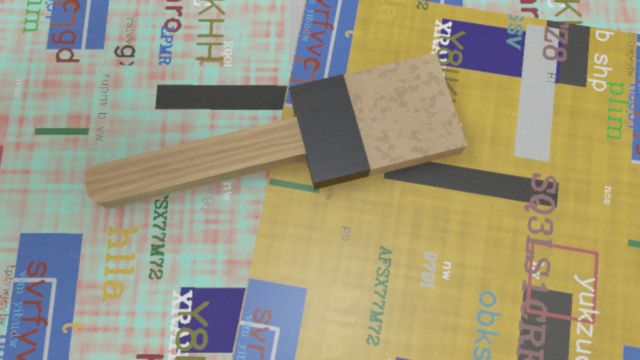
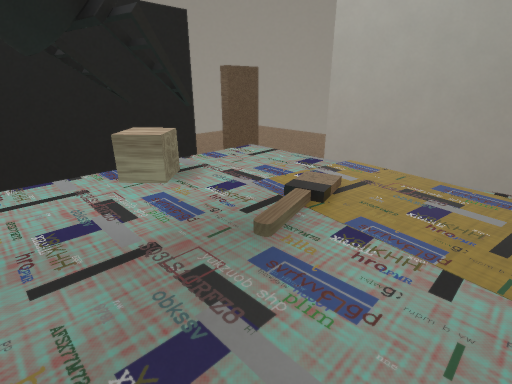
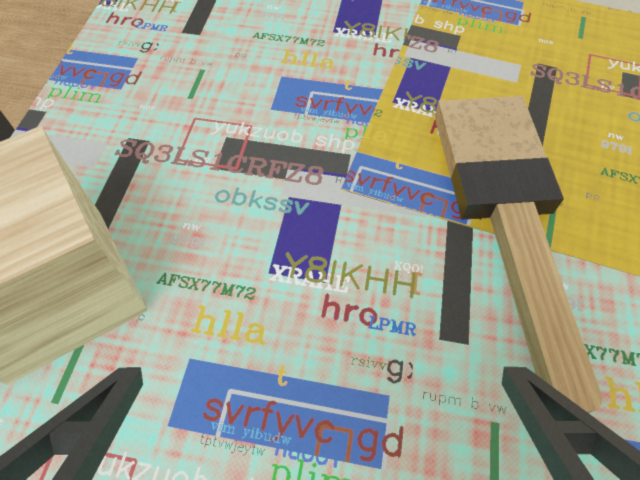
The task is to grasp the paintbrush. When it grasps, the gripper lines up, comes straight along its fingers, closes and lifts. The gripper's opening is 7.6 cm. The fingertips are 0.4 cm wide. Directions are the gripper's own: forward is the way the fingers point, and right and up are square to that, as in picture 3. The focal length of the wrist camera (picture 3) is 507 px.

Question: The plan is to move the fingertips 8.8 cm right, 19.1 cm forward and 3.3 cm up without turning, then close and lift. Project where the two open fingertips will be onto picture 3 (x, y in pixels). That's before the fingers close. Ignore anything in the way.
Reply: (412, 120) and (552, 120)

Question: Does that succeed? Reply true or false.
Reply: true

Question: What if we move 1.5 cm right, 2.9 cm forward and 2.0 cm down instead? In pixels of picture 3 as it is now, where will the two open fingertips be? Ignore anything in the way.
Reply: (238, 377) and (512, 376)

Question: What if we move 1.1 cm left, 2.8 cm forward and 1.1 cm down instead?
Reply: (141, 350) and (423, 350)
